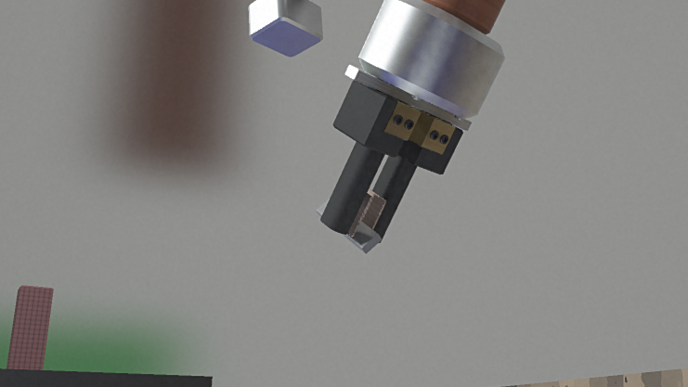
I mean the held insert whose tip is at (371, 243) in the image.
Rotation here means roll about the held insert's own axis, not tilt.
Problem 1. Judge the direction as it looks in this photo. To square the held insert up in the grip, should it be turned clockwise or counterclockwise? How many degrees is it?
31° counterclockwise
